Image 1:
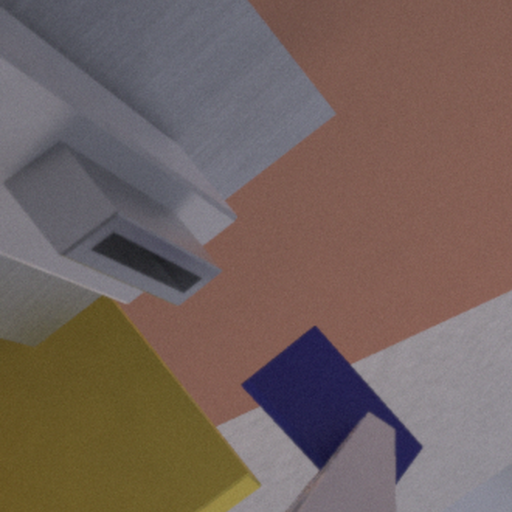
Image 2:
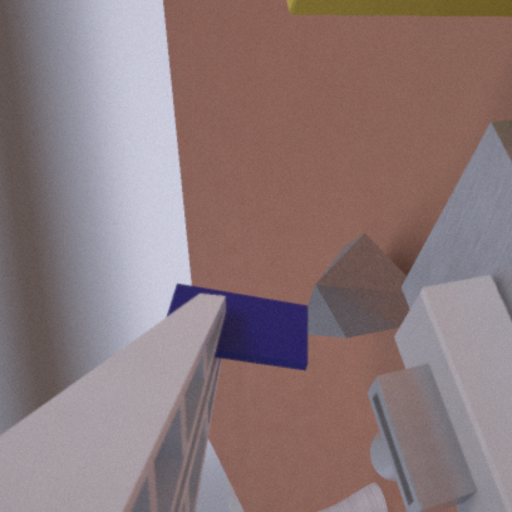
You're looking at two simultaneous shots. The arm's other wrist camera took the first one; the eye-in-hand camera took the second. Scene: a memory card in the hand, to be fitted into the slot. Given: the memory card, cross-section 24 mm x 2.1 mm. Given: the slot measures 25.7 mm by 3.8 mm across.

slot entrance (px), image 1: [151, 265]
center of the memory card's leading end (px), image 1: [280, 352]
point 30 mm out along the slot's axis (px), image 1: [272, 415]
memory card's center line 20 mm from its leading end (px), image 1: [354, 434]
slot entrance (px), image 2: [392, 447]
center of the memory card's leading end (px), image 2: [307, 336]
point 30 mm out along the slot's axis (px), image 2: [260, 485]
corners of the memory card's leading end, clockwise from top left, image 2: [308, 305], [308, 363], [306, 370], [306, 312]
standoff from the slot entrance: 11.1 mm
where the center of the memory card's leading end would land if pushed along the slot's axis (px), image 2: [350, 327]
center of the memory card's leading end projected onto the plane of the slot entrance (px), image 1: [243, 308]

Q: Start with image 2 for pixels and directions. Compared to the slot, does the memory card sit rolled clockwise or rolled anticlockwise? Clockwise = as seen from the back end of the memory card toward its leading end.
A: anticlockwise

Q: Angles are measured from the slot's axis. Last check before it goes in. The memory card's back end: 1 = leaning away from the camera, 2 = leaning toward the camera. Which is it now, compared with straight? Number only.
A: 1

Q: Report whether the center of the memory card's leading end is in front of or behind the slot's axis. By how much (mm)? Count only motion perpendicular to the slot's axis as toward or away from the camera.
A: 10.6 mm behind

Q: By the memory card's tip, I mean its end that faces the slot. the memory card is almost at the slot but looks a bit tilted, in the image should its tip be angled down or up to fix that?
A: its tip should be angled up.

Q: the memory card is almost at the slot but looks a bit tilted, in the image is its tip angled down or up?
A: its tip is angled down.
